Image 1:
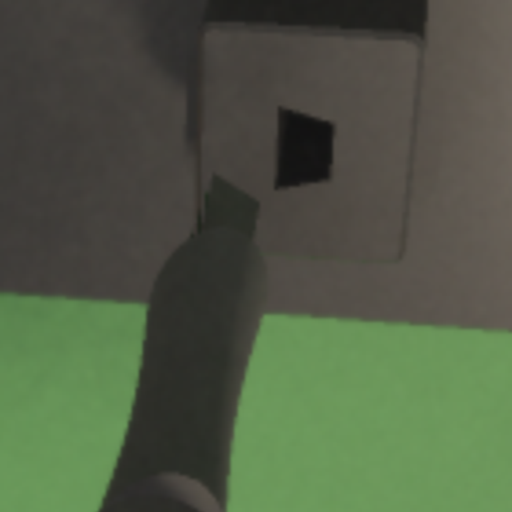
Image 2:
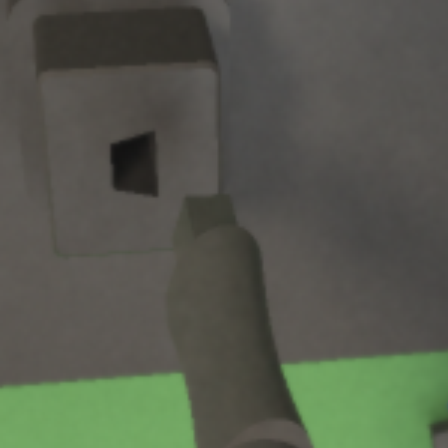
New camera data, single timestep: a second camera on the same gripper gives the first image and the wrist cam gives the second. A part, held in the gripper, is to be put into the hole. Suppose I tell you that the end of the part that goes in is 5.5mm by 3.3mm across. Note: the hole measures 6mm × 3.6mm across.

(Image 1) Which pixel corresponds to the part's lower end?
(225, 217)
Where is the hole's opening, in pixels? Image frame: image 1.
(304, 150)
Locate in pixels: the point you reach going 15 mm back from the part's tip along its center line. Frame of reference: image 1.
(195, 356)
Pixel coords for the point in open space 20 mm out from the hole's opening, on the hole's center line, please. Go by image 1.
(277, 318)
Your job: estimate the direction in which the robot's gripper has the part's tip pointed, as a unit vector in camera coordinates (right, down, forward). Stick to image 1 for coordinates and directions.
[0.13, -0.65, 0.75]
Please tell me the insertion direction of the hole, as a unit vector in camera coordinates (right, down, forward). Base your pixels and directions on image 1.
[0.14, -0.64, 0.76]
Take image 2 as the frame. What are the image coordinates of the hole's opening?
(134, 165)
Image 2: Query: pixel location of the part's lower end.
(198, 220)
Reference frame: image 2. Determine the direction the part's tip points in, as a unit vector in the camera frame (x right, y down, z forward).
[-0.13, -0.63, 0.77]
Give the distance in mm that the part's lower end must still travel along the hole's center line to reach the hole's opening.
9.1 mm
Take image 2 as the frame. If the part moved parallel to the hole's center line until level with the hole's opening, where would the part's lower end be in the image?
(186, 162)
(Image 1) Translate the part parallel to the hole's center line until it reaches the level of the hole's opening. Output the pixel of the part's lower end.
(240, 146)
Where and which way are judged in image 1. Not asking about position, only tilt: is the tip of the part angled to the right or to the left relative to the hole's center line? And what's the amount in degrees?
0°
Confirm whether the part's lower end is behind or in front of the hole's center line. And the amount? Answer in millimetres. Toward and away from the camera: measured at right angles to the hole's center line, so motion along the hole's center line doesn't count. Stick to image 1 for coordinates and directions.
0.5 mm behind
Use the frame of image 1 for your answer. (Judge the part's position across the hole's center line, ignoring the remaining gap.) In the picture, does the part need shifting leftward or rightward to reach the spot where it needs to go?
It needs shifting rightward.
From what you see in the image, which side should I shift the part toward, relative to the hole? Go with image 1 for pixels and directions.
The right
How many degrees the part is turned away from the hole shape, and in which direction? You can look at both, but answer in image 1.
17° clockwise
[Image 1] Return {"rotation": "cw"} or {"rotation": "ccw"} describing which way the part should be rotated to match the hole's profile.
{"rotation": "ccw"}
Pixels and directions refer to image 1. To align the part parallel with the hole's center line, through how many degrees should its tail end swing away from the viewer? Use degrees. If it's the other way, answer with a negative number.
-1
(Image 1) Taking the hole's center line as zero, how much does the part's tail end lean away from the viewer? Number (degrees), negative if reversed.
1
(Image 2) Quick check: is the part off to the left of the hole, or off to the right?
It's off to the right.
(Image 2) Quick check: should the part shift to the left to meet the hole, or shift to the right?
It should shift to the left.
